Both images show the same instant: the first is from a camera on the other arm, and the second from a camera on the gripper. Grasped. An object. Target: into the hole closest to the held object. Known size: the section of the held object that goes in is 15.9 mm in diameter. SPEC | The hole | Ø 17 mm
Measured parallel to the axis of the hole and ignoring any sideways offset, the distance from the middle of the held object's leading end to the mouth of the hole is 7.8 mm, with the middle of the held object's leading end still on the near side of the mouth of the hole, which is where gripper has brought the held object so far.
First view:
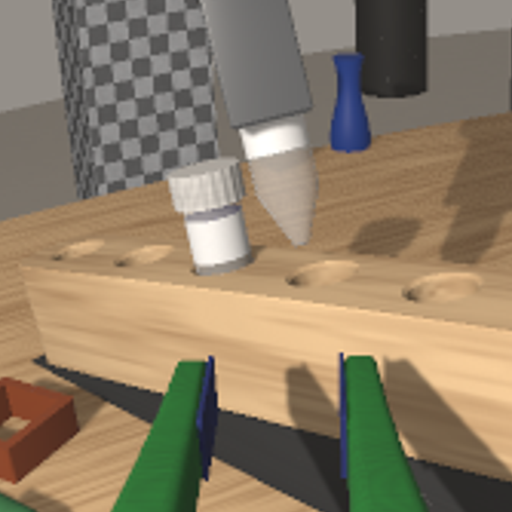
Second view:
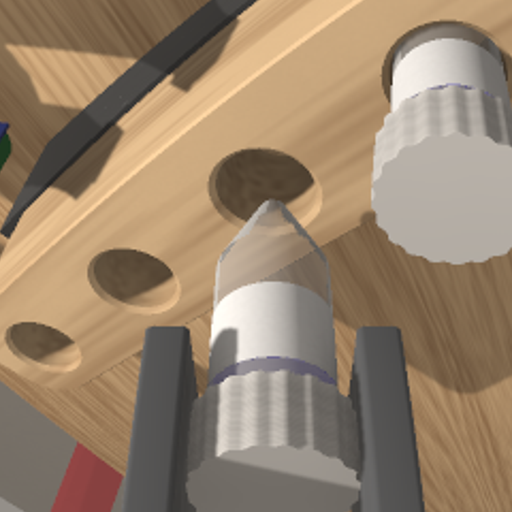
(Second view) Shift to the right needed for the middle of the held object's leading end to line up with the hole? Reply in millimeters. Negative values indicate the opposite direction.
-1.8
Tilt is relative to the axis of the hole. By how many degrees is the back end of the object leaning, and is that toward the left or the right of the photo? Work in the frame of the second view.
7.3°, toward the right.
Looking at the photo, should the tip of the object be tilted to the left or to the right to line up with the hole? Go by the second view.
To the right.
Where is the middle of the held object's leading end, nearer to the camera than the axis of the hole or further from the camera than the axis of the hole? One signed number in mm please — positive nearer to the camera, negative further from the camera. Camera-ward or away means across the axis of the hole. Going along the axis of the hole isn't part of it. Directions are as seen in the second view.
4.0
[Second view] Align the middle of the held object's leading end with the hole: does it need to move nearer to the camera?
No
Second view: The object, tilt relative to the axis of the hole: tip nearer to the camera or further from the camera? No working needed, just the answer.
Further
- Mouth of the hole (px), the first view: (322, 273)
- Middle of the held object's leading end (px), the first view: (301, 244)
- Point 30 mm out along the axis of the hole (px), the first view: (300, 157)
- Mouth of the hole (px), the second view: (264, 193)
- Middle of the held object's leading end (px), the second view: (272, 209)
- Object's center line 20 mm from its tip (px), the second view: (272, 302)
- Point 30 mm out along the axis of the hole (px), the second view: (233, 333)
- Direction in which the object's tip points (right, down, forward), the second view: [0.00, -0.80, 0.60]
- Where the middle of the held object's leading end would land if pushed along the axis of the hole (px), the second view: (279, 178)
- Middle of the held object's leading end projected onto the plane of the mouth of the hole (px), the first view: (307, 273)
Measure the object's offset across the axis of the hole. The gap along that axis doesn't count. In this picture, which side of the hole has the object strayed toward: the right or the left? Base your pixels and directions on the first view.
It has strayed toward the left.
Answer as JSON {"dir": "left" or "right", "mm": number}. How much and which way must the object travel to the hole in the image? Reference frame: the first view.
{"dir": "right", "mm": 3.7}
